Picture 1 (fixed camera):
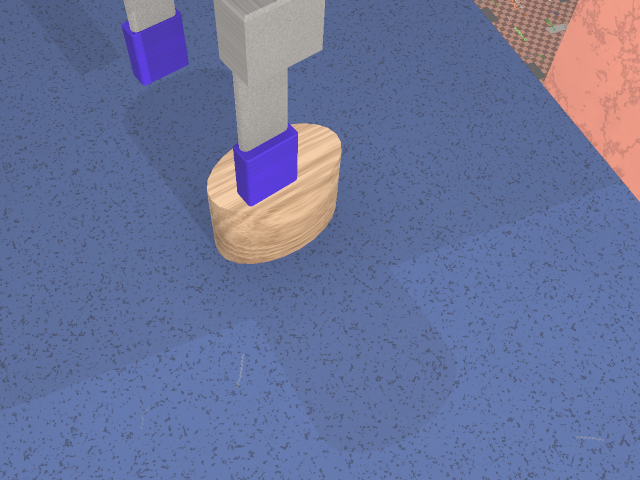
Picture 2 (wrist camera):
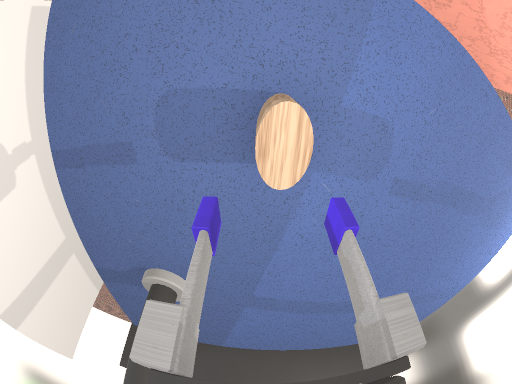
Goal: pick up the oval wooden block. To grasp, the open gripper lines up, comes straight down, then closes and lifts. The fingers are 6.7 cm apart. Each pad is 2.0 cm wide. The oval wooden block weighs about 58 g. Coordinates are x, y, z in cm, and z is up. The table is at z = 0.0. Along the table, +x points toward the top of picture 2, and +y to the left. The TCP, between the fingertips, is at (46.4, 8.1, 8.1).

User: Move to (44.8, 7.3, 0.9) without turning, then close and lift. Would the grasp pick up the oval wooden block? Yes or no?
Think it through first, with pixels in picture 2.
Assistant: Open fingertips: (241, 175) and (311, 176)
Their height above the table: 0.9 cm
Way in: clear.
The fingers overlap it by 3.6 cm from their tips.
They meet a corner or a slope.
That's too steep for friction to hold.
Answer: No
